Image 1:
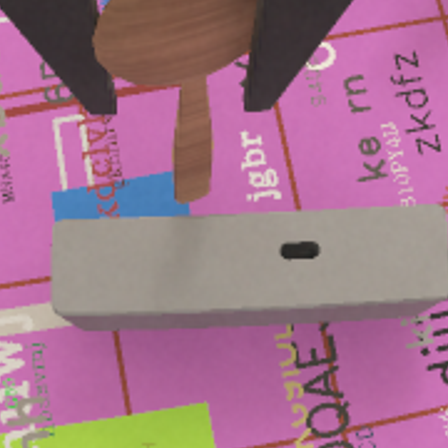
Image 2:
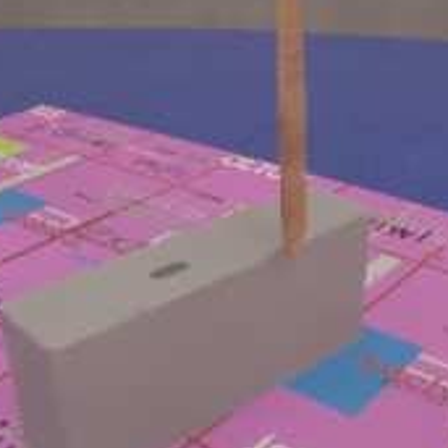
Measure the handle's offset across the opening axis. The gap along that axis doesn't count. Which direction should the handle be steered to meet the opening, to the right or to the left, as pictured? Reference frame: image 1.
It should be steered to the right.
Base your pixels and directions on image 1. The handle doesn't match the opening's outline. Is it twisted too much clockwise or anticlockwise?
anticlockwise
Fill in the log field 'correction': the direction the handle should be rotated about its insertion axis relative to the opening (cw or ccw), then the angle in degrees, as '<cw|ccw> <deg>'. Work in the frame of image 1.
cw 17
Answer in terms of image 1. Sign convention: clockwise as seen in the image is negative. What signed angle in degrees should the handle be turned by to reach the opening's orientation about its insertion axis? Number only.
-17
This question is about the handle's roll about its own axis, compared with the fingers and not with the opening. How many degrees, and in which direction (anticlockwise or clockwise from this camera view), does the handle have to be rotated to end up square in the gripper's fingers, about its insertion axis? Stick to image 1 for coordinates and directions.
17°, clockwise
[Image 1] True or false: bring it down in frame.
True
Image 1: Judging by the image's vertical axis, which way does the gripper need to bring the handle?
Down
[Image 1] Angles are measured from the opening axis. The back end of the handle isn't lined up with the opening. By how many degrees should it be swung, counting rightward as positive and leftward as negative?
-2°
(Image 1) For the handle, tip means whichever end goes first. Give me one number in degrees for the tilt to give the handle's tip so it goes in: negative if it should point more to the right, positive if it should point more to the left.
-2°
